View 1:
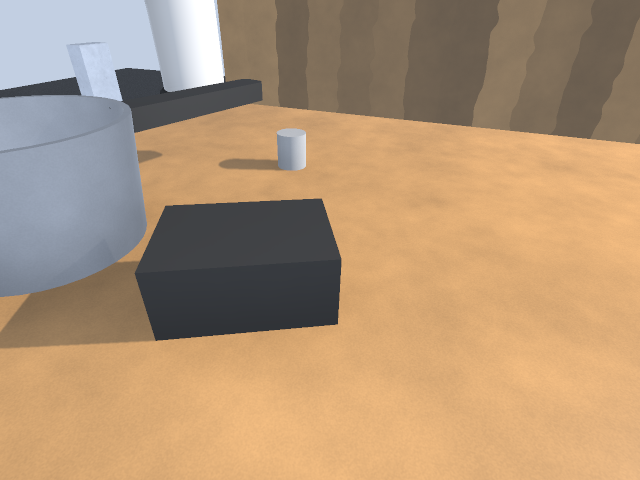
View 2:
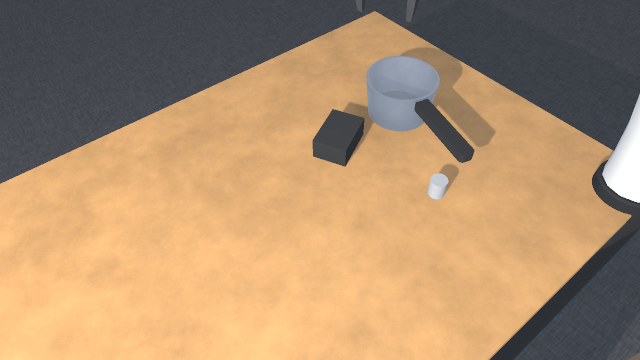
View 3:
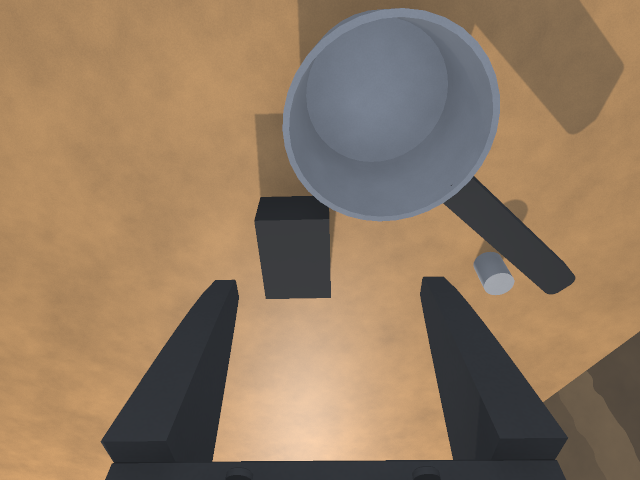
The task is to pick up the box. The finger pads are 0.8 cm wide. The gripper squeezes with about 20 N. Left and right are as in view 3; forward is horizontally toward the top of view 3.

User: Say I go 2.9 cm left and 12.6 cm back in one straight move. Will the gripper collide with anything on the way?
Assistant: No.
